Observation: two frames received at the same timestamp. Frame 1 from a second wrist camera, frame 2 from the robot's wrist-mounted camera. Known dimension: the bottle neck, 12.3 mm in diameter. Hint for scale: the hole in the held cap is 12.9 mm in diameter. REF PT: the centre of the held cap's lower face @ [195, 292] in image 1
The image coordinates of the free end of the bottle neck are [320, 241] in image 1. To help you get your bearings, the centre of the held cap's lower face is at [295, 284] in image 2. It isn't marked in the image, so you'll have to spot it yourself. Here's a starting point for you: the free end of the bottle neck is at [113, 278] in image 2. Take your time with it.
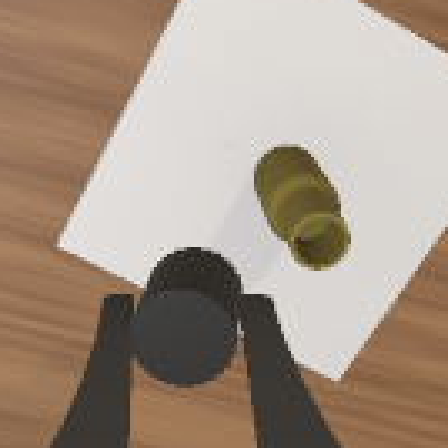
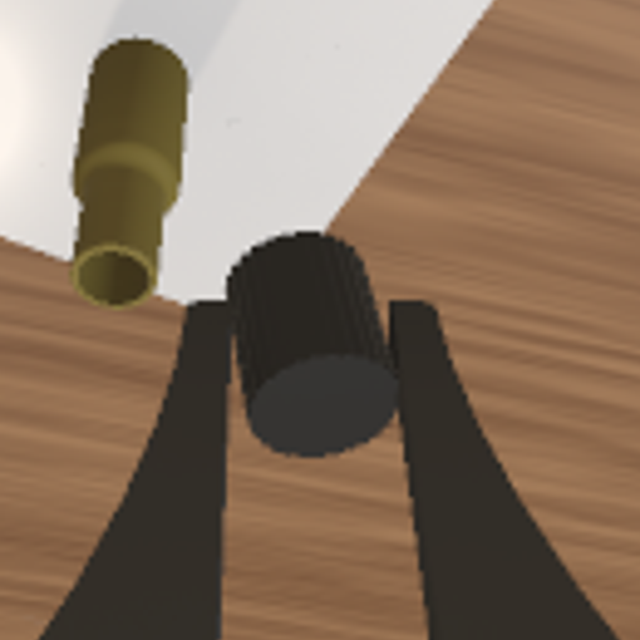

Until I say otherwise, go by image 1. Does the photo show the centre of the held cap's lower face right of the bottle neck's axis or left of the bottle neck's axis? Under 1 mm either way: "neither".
left

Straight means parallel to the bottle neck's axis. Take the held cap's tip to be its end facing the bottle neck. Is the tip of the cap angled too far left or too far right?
Too far right

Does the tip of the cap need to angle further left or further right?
Further left

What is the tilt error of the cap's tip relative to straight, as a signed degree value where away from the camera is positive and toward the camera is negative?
+3°

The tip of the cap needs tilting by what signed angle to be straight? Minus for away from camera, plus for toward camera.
+3°

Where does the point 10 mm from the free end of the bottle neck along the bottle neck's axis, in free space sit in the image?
[329, 259]

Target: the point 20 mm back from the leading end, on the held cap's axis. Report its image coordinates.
[183, 335]

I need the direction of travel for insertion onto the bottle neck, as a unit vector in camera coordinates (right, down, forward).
[0.00, -0.42, 0.91]

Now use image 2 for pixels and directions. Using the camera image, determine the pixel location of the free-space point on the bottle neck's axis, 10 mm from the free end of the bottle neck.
[107, 329]

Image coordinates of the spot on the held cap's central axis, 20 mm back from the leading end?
[322, 398]

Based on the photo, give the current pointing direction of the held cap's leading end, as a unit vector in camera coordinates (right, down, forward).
[-0.14, -0.72, 0.68]

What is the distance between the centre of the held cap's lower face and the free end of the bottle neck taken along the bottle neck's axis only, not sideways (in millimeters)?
9 mm

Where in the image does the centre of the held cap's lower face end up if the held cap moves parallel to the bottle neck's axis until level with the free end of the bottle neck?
[295, 240]

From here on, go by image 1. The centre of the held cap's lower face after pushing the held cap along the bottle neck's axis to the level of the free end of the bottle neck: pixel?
[193, 275]

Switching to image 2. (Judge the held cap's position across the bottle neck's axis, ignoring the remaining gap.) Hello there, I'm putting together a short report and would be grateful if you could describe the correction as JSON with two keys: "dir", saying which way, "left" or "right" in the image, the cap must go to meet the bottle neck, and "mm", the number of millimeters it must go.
{"dir": "left", "mm": 25}

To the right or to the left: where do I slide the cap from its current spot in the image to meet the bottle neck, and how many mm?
To the left, 25 mm
